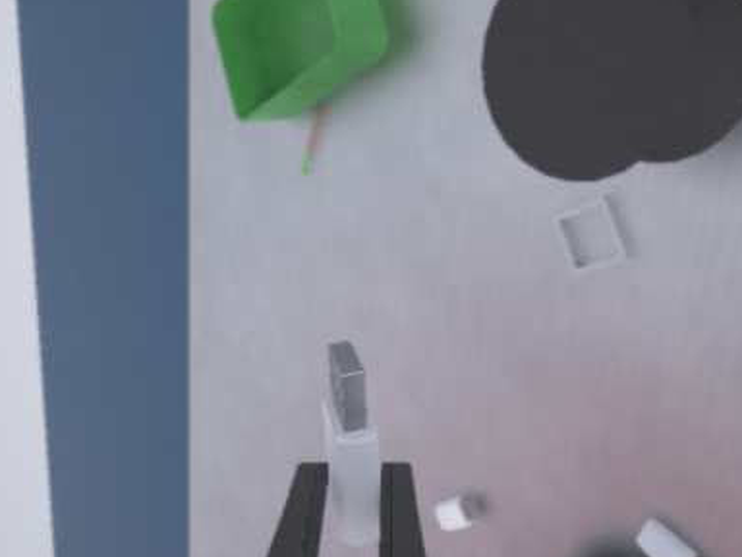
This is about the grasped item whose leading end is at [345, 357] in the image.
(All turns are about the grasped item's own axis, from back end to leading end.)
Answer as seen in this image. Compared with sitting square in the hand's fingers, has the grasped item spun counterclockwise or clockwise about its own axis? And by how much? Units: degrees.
16° counterclockwise

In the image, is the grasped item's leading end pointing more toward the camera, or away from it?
toward
